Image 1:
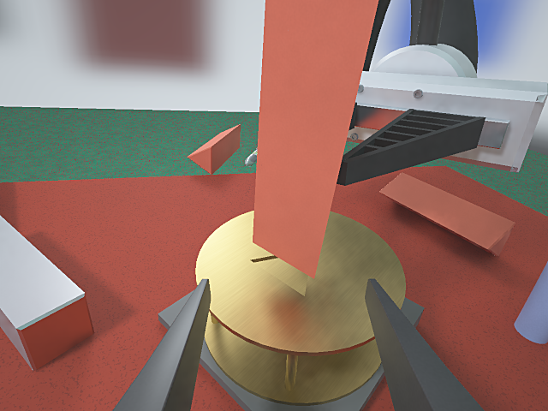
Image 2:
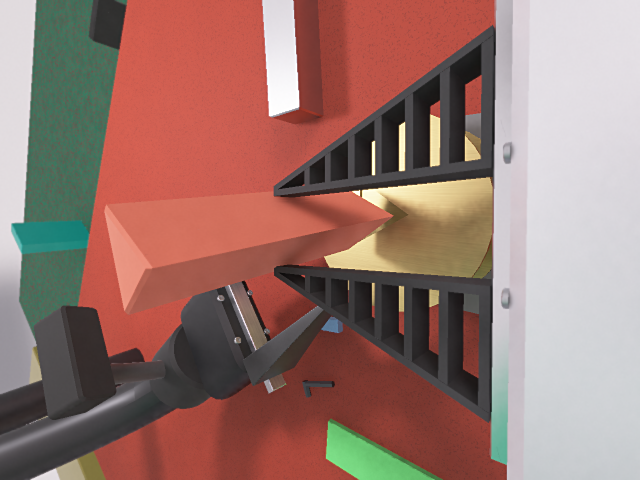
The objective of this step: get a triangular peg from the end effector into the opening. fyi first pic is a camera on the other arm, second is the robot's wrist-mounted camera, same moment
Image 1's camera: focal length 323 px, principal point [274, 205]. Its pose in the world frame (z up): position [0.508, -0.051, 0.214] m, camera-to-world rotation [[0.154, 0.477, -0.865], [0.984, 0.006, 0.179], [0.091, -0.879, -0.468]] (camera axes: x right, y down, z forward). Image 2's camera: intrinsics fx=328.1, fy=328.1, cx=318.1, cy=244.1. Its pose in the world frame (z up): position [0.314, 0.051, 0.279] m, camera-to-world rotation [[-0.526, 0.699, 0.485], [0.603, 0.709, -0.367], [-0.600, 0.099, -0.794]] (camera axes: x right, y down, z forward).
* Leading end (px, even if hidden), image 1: [293, 249]
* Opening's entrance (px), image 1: [289, 266]
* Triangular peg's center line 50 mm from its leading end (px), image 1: [307, 162]
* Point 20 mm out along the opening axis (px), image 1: [291, 236]
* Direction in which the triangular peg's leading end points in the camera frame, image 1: [-0.08, 0.80, 0.60]
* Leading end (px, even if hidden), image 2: [361, 217]
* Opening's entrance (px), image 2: [374, 212]
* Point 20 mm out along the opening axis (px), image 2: [354, 213]
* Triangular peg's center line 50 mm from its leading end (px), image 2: [294, 230]
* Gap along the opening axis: 12.9 mm
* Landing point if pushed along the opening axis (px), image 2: [374, 216]
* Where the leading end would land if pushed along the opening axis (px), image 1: [292, 268]
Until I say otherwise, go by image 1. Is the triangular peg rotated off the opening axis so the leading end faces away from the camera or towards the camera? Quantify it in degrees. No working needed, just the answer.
Away, 4 deg
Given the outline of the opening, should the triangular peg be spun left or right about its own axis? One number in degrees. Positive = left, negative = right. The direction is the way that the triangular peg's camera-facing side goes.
6
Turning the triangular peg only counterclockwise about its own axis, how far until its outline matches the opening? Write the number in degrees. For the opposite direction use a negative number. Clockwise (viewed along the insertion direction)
-6
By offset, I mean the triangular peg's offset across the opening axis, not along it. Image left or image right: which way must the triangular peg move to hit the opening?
Image left
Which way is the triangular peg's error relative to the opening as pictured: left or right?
Right
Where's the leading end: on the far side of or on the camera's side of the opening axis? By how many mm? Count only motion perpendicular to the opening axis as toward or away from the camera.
Camera's side, 1.4 mm
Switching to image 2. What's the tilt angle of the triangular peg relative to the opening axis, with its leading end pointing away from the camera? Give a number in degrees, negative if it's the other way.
-2
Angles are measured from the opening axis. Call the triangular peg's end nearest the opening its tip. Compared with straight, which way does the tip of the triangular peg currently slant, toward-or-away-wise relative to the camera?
Toward the camera
